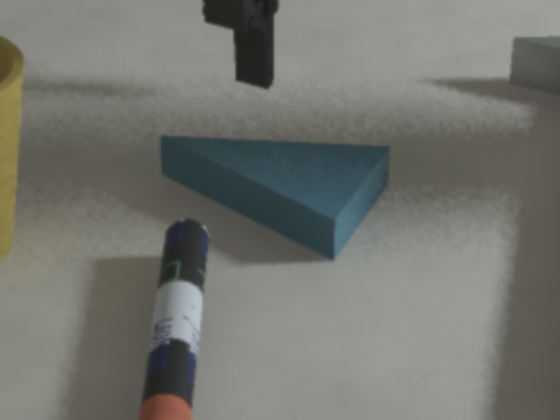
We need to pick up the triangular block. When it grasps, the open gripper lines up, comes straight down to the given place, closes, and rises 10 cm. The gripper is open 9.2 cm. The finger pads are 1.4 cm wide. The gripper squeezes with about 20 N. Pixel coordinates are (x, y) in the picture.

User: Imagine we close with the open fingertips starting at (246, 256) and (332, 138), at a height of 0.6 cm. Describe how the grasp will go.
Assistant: It's held firmly, and lifts cleanly.
